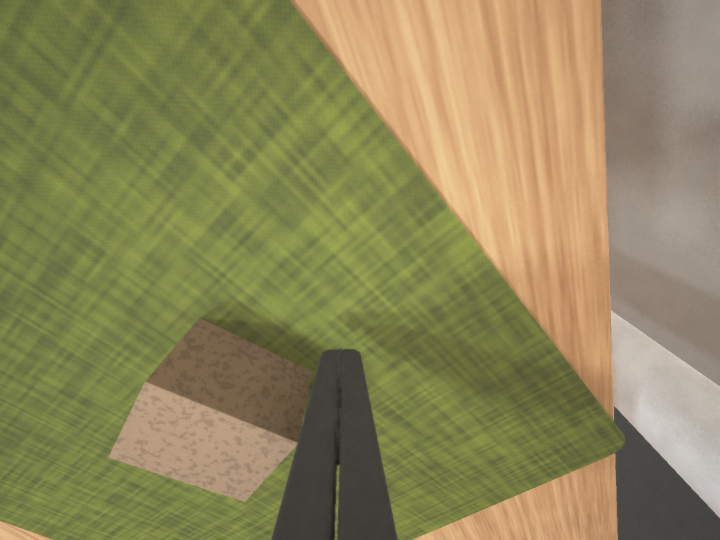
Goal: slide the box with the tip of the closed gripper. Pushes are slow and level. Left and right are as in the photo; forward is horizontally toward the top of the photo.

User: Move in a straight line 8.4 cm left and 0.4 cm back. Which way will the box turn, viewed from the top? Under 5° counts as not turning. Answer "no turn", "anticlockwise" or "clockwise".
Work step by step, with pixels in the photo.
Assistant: The push goes from (341, 352) to (151, 360).
In the photo, it goes mostly left.
The center of mass is at (222, 409).
The push's line passes above the center of mass.
Pushing left, above the center of mass, turns it counterclockwise.
Answer: anticlockwise

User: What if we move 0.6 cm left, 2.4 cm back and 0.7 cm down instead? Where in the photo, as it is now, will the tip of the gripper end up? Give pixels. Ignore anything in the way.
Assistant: (331, 381)

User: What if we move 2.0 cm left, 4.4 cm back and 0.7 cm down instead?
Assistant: (306, 408)

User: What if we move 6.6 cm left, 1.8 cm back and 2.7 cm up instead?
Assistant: (163, 440)
